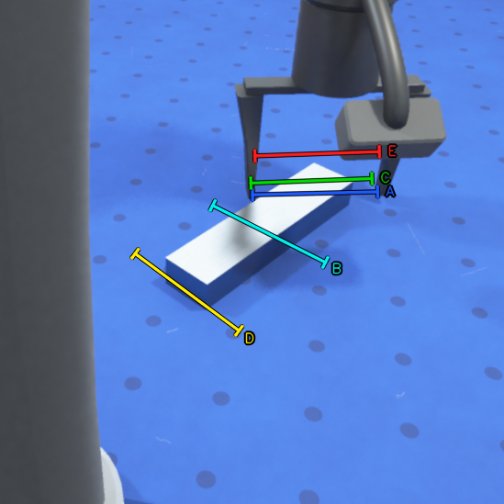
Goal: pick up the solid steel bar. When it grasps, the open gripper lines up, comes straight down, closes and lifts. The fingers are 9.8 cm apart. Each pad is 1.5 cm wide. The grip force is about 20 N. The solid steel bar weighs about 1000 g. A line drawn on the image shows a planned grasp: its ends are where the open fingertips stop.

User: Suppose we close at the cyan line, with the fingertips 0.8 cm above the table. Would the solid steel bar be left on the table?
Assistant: No.
